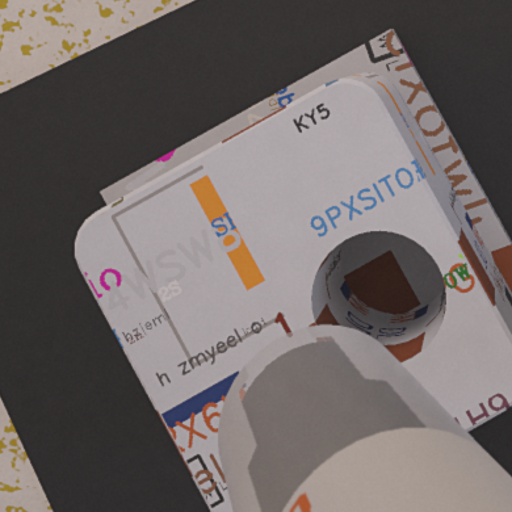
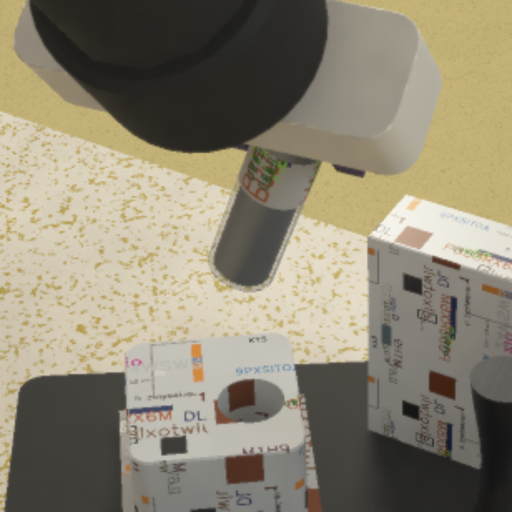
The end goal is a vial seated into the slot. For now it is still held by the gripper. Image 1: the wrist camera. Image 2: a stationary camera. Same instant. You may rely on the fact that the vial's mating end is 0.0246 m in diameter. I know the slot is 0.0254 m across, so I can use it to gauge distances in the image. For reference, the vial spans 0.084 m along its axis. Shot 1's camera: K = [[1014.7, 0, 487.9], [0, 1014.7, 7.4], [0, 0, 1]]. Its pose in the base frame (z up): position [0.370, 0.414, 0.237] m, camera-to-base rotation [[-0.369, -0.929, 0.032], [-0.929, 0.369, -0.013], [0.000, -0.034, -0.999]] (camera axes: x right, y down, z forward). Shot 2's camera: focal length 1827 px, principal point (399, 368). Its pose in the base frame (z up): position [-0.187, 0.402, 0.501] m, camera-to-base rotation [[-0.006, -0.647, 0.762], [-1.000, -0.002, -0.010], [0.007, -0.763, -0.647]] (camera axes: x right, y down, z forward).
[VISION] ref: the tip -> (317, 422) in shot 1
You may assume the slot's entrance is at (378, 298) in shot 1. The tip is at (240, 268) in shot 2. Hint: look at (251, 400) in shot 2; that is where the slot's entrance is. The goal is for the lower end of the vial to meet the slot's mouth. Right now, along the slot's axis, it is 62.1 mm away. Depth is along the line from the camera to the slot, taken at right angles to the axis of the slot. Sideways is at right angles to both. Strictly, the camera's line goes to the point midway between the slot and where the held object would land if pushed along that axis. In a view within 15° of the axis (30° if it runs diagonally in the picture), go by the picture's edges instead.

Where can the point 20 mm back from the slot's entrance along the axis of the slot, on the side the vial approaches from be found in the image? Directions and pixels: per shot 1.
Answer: (366, 328)
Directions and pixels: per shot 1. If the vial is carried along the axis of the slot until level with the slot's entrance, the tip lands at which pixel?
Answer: (372, 298)
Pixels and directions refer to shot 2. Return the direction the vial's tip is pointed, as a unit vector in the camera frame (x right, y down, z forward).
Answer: [-0.33, 0.66, 0.68]
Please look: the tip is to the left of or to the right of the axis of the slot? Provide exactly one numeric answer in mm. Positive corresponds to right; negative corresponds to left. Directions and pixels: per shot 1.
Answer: -1.1
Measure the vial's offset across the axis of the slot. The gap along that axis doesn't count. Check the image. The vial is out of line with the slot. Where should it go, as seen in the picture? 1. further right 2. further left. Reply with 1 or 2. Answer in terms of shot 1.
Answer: 1
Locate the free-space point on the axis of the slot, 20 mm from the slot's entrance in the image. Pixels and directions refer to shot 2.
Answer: (248, 359)
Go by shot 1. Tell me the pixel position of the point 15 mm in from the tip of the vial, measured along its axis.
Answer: (340, 464)
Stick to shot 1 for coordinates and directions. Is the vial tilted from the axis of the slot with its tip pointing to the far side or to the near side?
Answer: far side
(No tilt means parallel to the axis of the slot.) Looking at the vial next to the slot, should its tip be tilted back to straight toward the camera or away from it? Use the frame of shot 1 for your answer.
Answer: Its tip should be tilted back toward the camera.
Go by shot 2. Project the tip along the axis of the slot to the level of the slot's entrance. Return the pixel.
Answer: (248, 399)
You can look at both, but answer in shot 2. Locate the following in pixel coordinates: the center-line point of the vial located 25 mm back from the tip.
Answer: (259, 218)
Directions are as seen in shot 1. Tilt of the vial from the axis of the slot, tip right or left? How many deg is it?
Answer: 17.1° left
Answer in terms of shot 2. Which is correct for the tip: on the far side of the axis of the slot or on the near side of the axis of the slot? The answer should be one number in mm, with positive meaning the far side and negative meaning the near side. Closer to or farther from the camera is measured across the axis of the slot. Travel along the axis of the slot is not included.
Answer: 0.5
